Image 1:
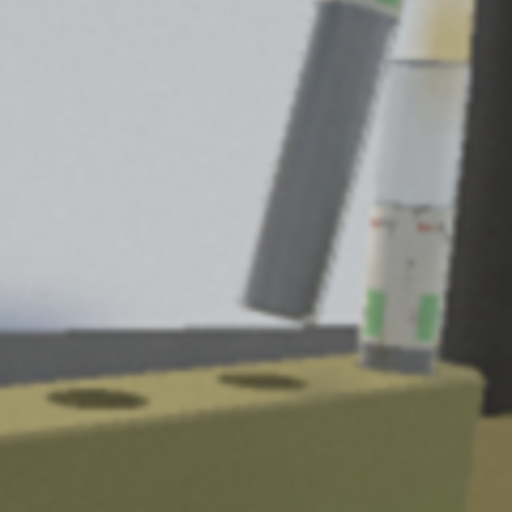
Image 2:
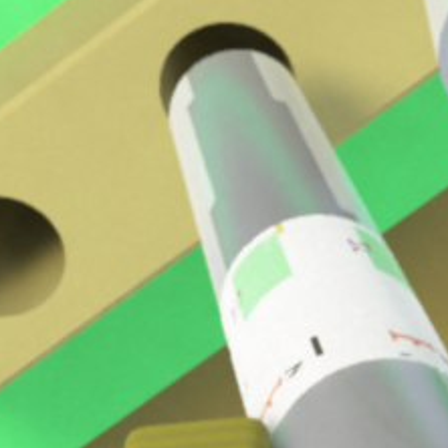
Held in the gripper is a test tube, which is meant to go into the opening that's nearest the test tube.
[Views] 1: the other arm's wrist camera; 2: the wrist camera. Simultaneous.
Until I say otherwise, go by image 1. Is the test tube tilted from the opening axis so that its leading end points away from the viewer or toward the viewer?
Toward
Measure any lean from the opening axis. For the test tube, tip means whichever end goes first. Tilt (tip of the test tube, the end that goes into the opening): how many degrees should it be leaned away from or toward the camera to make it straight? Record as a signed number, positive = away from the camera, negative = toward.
2.9°
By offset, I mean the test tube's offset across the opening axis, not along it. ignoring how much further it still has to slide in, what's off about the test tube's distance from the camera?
it's too far
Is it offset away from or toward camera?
Away
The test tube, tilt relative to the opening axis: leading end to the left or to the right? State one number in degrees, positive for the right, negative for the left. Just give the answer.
-10.1
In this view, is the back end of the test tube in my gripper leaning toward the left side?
No
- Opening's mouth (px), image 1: [262, 381]
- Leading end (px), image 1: [276, 314]
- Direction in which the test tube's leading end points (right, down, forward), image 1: [-0.24, 0.95, 0.22]
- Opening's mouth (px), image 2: [228, 87]
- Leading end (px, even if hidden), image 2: [235, 111]
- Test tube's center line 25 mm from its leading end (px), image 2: [263, 178]
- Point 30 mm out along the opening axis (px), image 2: [212, 168]
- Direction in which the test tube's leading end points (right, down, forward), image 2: [-0.25, -0.27, 0.93]
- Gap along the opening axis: 13.4 mm
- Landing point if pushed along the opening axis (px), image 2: [241, 78]
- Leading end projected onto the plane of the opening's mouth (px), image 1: [271, 380]
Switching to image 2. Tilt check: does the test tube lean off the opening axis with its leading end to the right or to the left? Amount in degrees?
Left, 9.9 deg
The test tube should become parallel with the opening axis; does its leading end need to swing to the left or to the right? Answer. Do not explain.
Right
